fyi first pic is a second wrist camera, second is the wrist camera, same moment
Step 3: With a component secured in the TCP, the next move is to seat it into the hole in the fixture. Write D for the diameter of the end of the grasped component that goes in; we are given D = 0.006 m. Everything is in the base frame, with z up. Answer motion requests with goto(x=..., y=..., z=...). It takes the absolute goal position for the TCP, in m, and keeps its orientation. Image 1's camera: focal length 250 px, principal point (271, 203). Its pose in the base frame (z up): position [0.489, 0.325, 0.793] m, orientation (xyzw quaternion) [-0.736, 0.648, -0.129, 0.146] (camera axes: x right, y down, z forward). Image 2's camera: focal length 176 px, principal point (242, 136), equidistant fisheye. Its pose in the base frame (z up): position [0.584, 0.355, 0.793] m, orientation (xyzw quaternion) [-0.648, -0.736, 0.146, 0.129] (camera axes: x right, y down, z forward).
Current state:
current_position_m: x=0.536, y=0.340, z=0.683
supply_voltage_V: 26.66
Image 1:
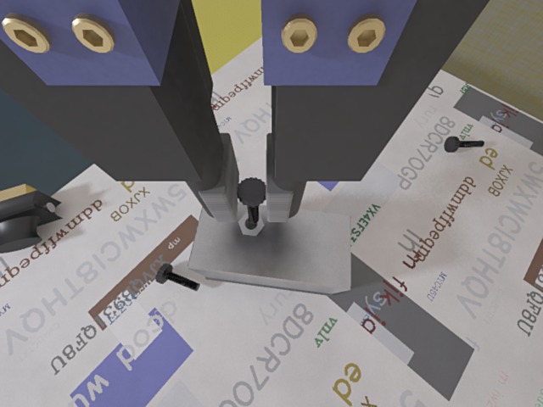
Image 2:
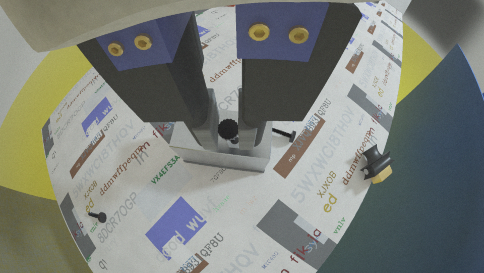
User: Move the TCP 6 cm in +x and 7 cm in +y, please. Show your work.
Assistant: Now at x=0.536, y=0.340, z=0.683
Move by x=0.060, y=0.070, z=0.000
x: 0.536 + 0.060 = 0.596
y: 0.340 + 0.070 = 0.410
z: 0.683 + 0.000 = 0.683
Final answer: goto(x=0.596, y=0.410, z=0.683)
